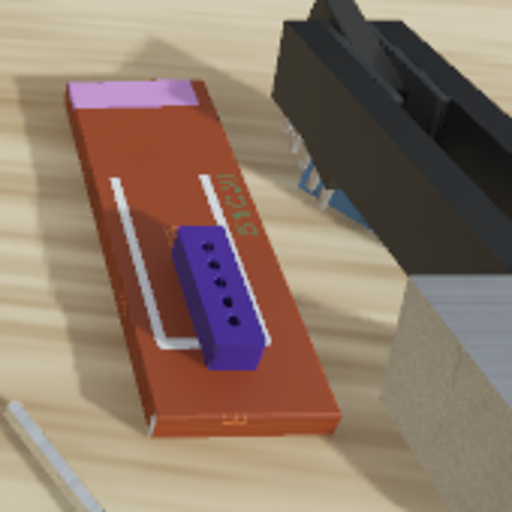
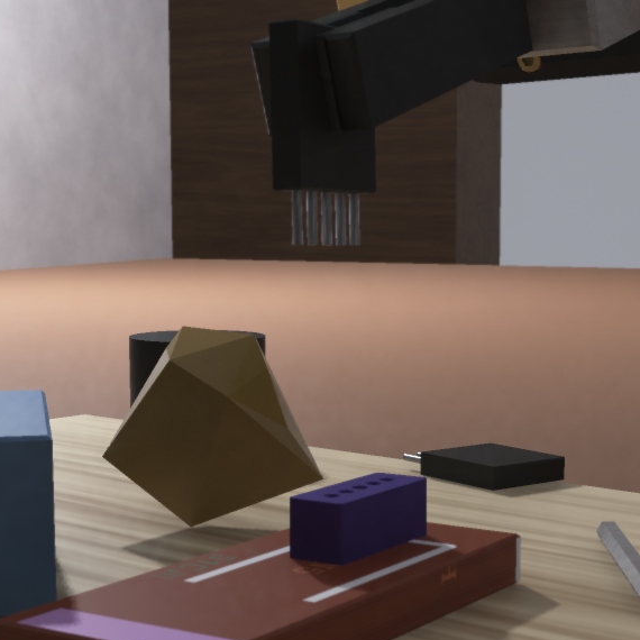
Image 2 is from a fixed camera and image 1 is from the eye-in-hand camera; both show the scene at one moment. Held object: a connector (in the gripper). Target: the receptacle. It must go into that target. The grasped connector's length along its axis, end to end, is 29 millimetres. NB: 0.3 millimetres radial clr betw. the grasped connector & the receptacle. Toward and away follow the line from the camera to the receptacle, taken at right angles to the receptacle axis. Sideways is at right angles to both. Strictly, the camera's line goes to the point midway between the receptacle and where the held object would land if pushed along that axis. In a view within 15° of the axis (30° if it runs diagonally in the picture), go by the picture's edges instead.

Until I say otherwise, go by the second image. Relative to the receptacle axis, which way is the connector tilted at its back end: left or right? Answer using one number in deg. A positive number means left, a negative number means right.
1.0

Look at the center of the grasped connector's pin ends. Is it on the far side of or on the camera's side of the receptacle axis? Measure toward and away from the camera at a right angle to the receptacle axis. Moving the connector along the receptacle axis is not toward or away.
Far side

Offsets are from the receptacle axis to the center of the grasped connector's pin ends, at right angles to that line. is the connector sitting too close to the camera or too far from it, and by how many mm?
too far from the camera, 4.3 mm

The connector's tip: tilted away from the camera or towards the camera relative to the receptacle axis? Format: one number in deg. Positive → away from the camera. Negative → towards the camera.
-2.9

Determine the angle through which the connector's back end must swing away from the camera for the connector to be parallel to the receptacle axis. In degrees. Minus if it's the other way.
-2.9

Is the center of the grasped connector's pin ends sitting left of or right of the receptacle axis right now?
Left

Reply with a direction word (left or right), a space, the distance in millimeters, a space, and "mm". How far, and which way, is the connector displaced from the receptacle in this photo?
left 4.5 mm
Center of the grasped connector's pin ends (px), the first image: (301, 167)
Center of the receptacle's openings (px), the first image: (220, 282)
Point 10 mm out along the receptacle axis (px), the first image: (231, 248)
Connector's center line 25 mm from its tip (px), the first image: (352, 57)
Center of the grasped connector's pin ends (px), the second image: (327, 245)
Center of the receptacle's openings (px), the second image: (360, 487)
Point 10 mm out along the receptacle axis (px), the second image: (360, 414)
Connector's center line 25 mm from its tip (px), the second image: (323, 58)
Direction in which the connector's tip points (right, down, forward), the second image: [0.02, 1.00, 0.08]
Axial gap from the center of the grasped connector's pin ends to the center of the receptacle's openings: 32.7 mm
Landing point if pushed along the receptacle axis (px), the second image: (327, 481)
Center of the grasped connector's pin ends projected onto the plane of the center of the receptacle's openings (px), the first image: (258, 287)
